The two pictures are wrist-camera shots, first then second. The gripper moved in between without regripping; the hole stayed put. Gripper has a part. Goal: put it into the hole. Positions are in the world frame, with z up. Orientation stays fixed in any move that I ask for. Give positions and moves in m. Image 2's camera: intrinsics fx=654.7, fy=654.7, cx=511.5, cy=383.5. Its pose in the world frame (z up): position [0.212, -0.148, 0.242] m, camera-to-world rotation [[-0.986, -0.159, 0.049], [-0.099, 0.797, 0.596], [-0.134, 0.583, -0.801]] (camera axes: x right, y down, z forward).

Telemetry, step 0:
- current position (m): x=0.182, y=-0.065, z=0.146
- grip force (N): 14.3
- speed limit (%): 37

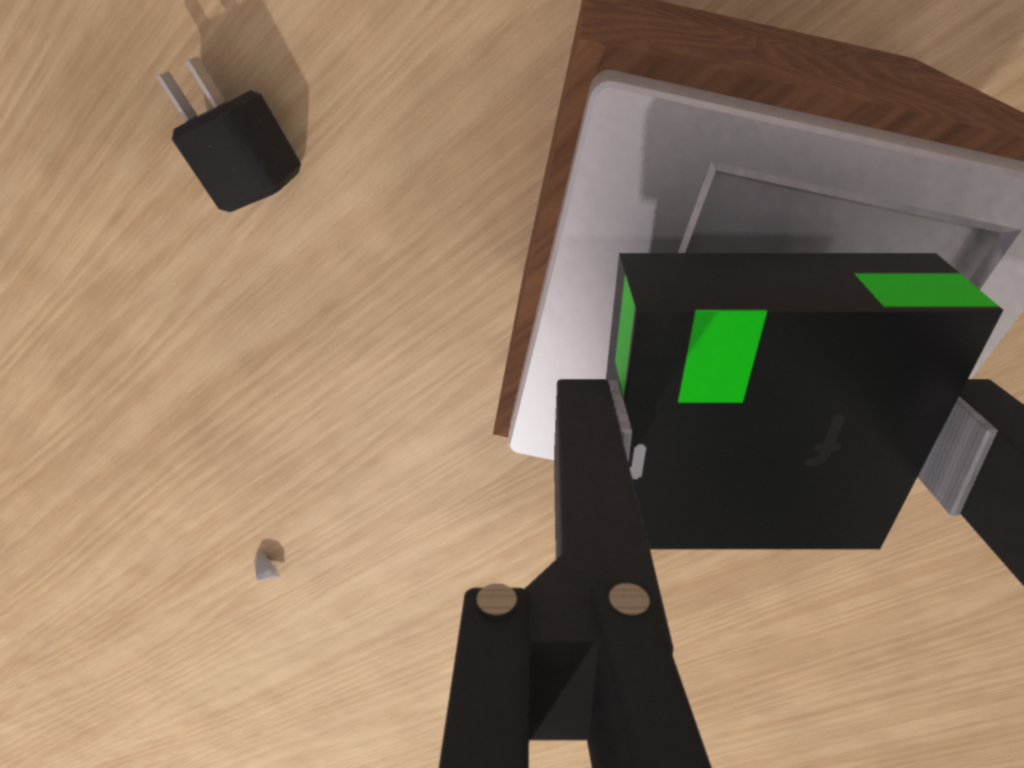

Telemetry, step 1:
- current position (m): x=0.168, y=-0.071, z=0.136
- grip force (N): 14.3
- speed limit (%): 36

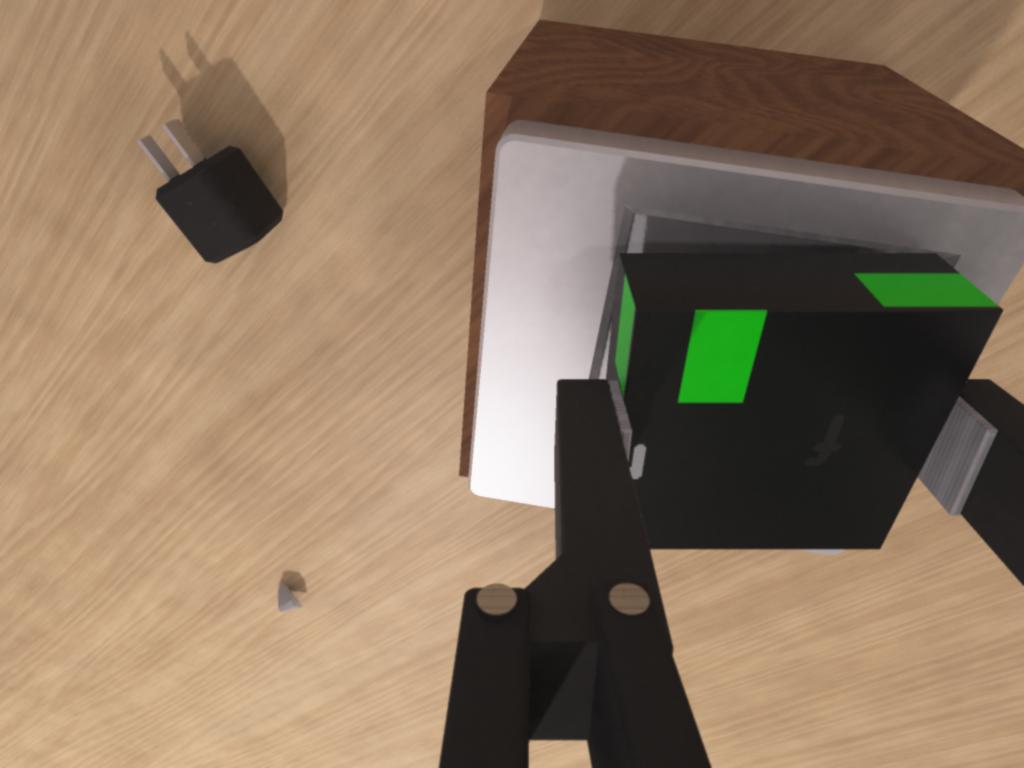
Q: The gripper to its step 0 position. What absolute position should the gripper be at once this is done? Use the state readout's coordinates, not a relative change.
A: x=0.182, y=-0.065, z=0.146

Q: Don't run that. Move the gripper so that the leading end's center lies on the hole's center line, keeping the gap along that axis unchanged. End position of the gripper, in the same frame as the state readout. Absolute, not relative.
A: x=0.168, y=-0.071, z=0.136

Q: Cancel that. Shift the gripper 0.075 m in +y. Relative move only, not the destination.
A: x=0.000, y=0.075, z=0.000
